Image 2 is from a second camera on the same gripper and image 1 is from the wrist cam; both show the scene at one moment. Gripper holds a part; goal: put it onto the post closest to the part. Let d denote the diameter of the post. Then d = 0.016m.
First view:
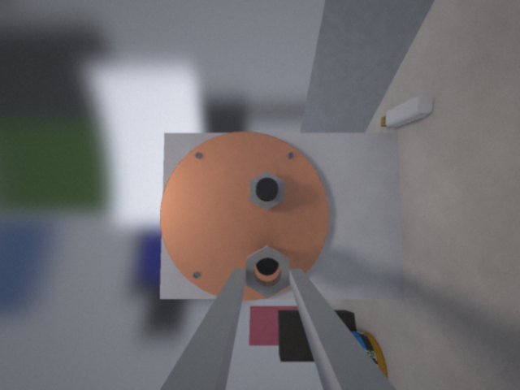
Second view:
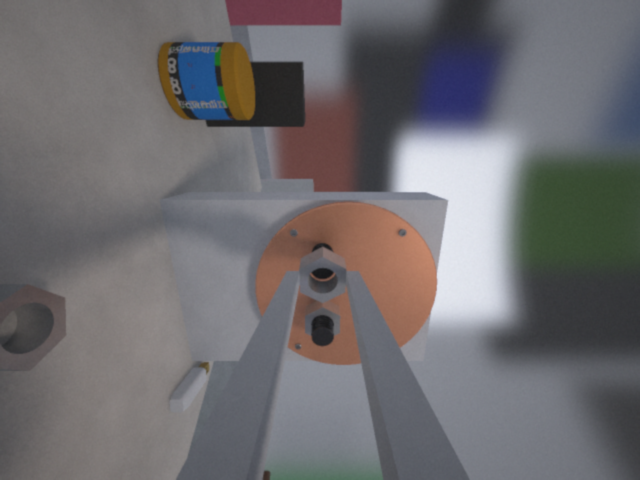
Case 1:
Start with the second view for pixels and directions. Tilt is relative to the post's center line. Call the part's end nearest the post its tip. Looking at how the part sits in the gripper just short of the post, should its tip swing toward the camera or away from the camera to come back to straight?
Its tip should swing 5° away from the camera.
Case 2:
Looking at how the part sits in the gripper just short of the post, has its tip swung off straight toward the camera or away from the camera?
Its tip has swung 5° toward the camera.
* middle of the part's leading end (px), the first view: (267, 268)
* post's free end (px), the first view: (267, 264)
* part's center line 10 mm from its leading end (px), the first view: (267, 270)
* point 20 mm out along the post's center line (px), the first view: (268, 272)
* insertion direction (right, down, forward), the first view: [0.00, 0.06, 1.00]
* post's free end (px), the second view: (322, 268)
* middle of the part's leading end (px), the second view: (322, 269)
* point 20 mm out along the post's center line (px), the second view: (322, 283)
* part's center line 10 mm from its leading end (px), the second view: (322, 277)
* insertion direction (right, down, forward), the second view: [0.00, -0.33, 0.95]
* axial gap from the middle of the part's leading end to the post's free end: 3.9 mm
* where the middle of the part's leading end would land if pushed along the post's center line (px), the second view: (322, 266)
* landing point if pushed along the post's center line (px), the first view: (267, 266)
